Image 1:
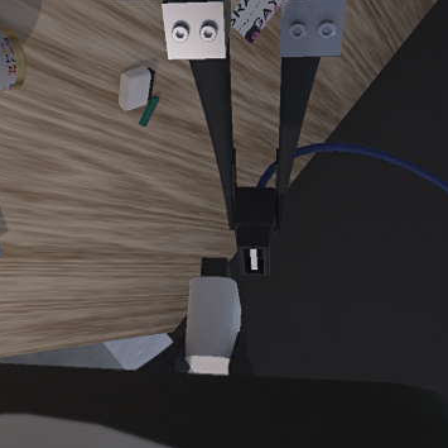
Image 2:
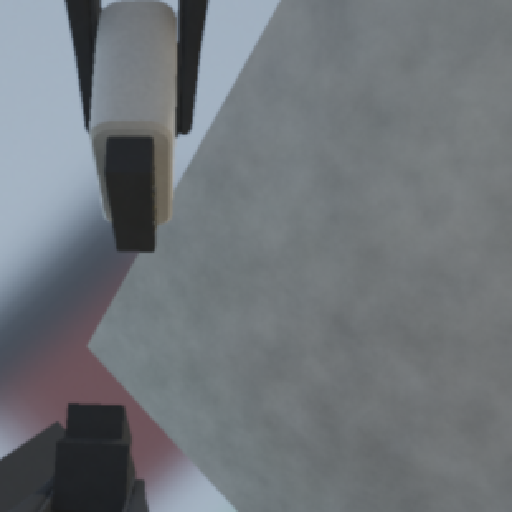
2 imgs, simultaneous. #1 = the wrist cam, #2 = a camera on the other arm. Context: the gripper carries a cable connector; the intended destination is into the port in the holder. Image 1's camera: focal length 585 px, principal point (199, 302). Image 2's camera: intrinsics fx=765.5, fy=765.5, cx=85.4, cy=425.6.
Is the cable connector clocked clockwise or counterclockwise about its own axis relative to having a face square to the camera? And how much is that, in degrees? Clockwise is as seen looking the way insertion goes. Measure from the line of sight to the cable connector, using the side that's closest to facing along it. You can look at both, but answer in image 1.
counterclockwise, 6 degrees
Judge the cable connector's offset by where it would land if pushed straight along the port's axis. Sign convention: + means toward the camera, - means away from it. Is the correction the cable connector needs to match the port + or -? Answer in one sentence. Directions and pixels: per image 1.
The correction is -.
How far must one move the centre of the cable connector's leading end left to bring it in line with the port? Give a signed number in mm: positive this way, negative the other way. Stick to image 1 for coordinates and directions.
-11.6
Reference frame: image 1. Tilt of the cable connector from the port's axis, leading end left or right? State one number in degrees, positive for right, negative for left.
0
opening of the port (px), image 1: (253, 261)
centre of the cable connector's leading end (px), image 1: (218, 274)
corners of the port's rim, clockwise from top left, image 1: (242, 248), (263, 248), (263, 274), (245, 273)
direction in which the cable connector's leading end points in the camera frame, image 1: [0.07, -0.95, 0.29]
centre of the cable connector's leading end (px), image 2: (132, 217)
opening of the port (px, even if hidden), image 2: (102, 421)
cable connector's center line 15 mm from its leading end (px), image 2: (136, 137)
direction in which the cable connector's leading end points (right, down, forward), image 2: [-0.07, 0.98, -0.21]
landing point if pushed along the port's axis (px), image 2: (124, 351)
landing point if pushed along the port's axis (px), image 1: (223, 201)
